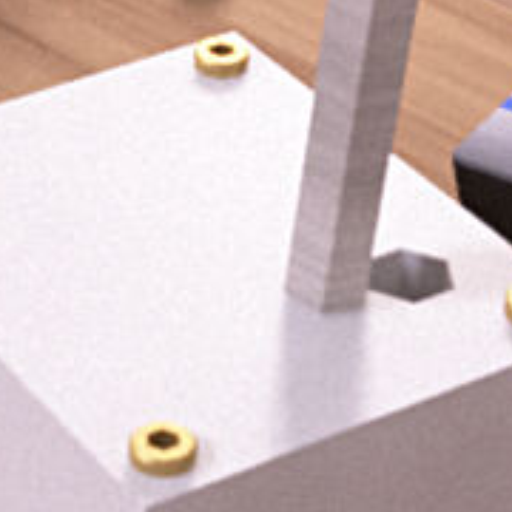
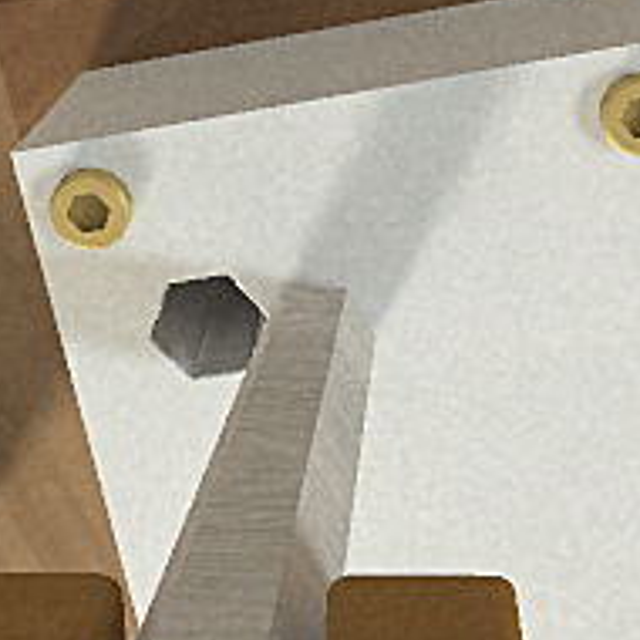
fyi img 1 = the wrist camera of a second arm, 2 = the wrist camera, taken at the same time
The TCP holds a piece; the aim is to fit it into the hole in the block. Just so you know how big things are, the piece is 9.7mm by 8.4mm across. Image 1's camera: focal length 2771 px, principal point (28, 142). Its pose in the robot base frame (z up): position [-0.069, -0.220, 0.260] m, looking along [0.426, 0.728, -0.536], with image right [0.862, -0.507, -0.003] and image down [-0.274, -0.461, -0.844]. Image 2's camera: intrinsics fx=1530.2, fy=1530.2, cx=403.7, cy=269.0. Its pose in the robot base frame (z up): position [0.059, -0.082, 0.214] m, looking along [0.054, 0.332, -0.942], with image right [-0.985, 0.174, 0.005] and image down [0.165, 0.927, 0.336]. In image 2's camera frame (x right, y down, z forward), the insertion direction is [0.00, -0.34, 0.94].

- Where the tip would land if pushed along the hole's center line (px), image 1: (325, 289)
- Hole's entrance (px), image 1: (408, 274)

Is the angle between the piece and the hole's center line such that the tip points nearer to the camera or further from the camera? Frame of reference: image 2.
Further

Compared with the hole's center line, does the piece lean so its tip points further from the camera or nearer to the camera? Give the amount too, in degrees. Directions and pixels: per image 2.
6.3° further
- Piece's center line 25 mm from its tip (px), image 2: (291, 434)
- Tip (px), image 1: (325, 284)
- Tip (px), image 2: (318, 336)

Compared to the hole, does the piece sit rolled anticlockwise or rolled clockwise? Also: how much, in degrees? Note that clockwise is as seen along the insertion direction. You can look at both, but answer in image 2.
10.9° clockwise

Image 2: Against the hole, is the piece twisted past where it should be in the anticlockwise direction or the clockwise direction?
clockwise
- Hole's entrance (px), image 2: (208, 327)
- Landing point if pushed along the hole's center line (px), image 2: (318, 333)
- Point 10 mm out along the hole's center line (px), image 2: (193, 375)
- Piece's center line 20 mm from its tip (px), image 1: (350, 131)
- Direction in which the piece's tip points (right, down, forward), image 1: [-0.06, 0.78, 0.62]
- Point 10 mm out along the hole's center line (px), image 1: (415, 194)

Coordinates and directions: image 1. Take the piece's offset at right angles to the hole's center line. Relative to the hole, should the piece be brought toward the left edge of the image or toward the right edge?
It should be brought toward the right edge.

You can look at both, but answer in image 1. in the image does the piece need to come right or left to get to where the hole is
right
